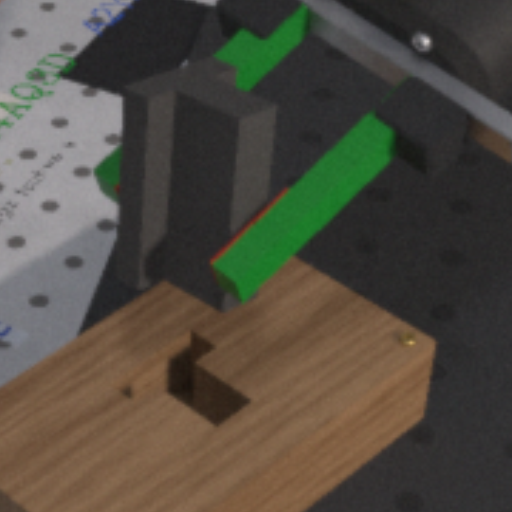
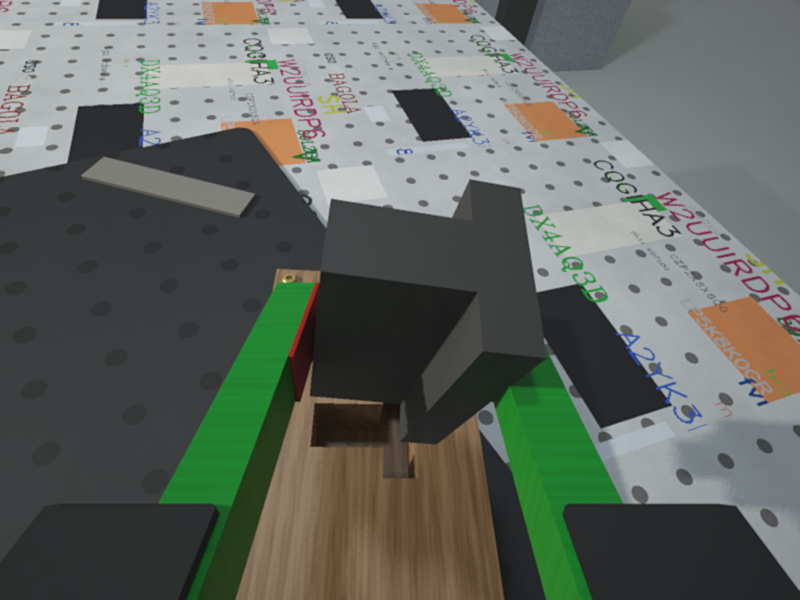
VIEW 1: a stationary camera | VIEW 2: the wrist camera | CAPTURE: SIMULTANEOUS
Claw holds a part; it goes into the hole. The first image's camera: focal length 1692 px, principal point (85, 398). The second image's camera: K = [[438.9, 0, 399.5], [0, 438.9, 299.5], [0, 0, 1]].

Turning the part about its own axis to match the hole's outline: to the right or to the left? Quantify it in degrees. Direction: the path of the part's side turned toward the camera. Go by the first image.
right, 2°

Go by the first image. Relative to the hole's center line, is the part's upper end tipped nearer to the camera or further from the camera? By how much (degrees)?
further, 10°

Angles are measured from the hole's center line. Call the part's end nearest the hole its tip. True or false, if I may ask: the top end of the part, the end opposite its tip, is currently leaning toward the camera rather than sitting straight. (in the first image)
False

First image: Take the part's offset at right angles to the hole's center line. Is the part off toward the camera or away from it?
away
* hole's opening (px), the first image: (192, 384)
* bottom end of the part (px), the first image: (198, 281)
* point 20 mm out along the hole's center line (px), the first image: (194, 329)
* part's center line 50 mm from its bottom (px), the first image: (211, 101)
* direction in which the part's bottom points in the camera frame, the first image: [-0.03, 0.83, 0.56]
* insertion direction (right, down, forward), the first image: [0.02, 0.72, 0.69]
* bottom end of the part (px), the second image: (375, 376)
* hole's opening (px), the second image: (364, 425)
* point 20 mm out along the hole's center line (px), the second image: (368, 395)
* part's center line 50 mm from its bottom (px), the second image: (428, 259)
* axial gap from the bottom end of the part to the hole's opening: 34.4 mm
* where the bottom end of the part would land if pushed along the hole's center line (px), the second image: (368, 431)
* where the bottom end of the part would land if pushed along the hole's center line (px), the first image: (194, 379)
